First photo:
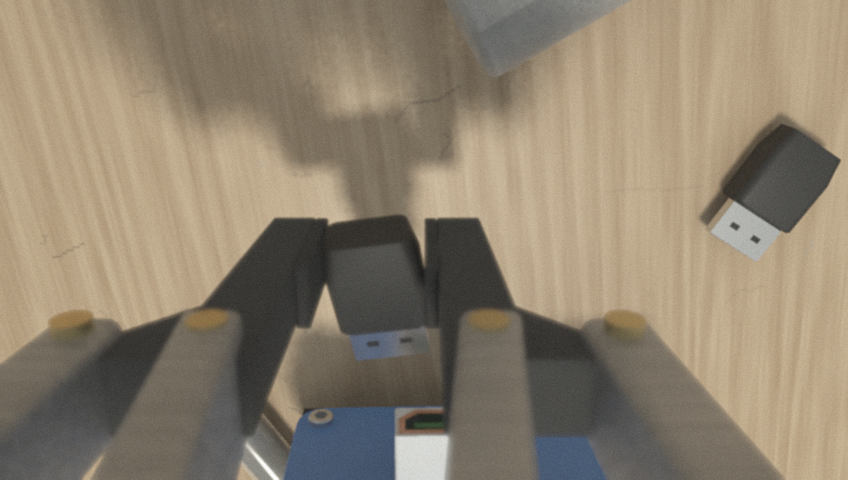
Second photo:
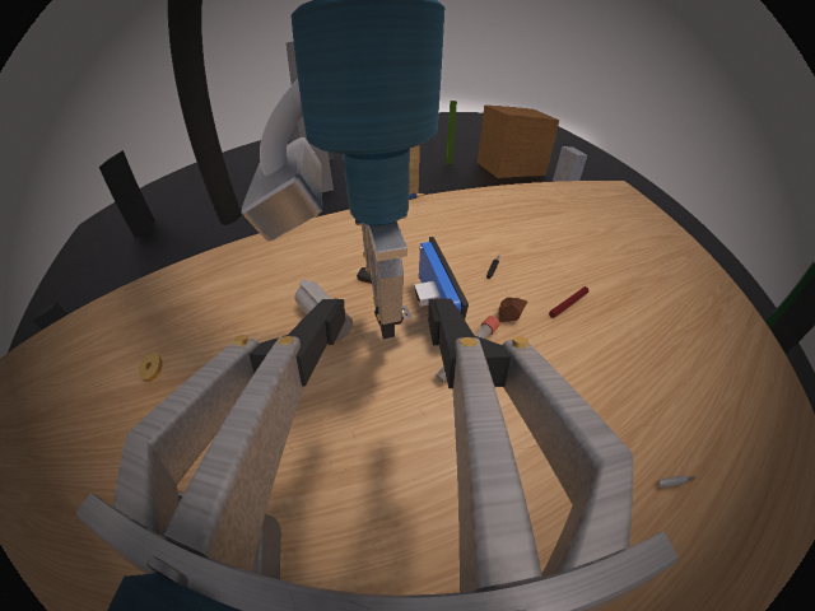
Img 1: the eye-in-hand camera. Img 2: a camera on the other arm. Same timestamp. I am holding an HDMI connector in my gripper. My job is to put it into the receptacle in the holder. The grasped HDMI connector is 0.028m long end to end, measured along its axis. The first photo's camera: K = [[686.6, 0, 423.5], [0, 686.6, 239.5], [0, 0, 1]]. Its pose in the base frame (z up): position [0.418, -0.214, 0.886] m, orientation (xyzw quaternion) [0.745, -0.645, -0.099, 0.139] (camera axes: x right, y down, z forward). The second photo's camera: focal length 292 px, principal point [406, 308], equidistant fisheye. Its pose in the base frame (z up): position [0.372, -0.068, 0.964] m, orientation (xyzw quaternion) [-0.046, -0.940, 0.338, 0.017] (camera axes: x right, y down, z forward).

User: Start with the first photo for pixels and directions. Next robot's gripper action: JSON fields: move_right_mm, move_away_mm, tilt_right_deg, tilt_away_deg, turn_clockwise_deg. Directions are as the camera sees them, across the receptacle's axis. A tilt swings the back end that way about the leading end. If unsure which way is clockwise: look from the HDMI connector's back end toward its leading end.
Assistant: {"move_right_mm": 9.6, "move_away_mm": -9.2, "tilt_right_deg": 8, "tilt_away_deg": 19, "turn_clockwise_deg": -2}

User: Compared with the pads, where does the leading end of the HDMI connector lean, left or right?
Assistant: right
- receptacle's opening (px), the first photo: [445, 421]
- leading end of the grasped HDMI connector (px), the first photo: [393, 348]
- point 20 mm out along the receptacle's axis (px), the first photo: [446, 322]
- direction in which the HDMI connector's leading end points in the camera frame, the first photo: [0.13, 0.78, 0.61]
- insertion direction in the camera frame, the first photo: [0.00, 0.94, 0.34]
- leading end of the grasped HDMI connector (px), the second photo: [408, 312]
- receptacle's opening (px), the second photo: [417, 295]
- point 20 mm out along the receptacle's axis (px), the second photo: [394, 299]
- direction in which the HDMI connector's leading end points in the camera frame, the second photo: [0.88, -0.09, 0.48]
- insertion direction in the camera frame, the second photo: [0.97, -0.19, 0.16]
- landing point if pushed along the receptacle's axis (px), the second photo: [419, 310]
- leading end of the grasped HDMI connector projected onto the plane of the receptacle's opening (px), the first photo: [394, 393]
